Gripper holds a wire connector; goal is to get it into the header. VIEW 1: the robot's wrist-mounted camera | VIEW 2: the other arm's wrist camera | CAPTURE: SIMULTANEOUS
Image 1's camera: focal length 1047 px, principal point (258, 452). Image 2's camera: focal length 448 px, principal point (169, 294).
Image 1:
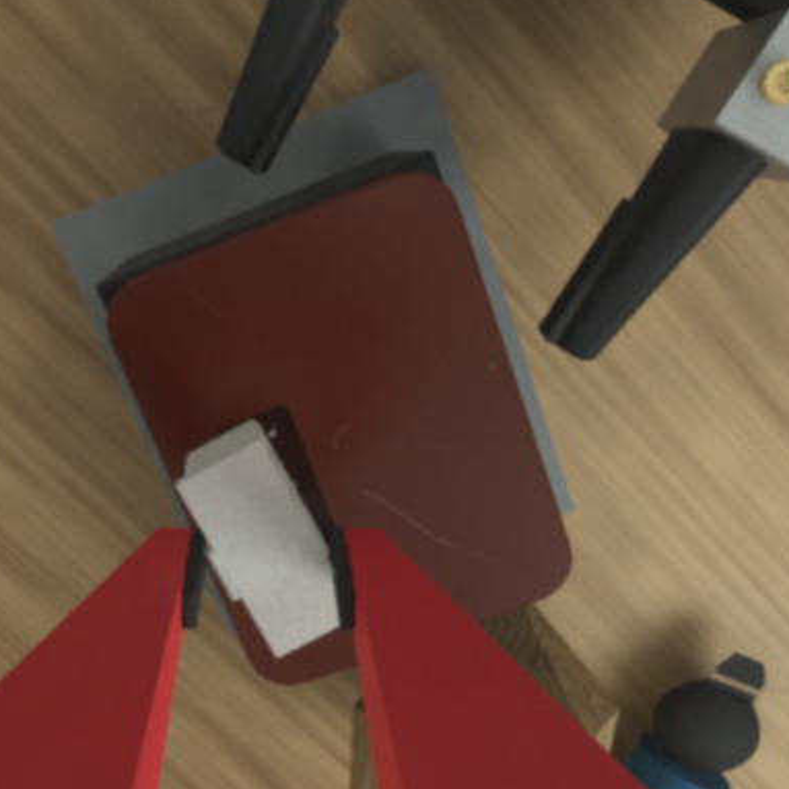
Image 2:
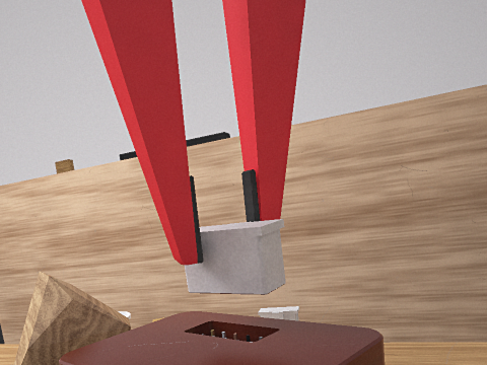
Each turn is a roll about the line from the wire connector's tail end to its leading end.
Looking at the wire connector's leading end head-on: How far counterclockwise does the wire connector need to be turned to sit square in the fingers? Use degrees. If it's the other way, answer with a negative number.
+28
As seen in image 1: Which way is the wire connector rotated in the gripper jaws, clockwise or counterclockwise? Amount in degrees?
counterclockwise, 28 degrees
